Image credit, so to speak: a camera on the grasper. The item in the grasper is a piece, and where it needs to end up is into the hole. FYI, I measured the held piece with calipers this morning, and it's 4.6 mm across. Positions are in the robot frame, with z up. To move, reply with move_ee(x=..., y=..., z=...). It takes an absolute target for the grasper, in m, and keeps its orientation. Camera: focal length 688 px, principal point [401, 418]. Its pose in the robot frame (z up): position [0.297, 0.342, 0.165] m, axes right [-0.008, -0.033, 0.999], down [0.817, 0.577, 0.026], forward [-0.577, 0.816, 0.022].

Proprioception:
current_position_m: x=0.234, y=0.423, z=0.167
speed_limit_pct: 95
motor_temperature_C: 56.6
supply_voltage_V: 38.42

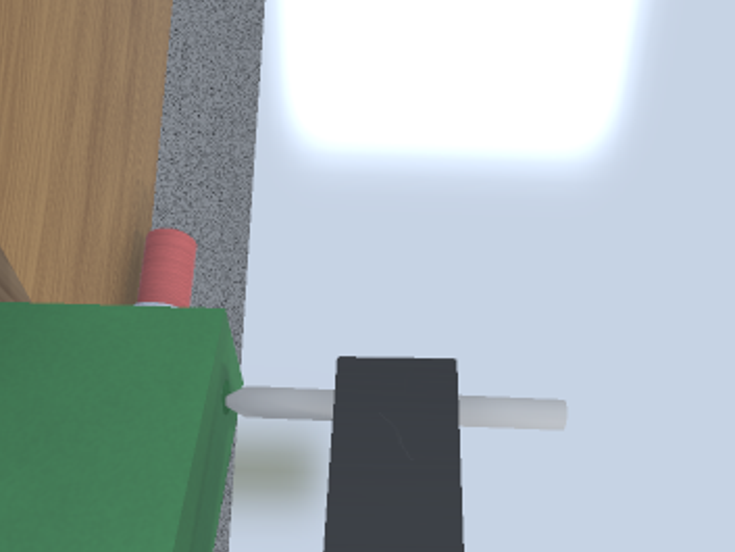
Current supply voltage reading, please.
38.42 V
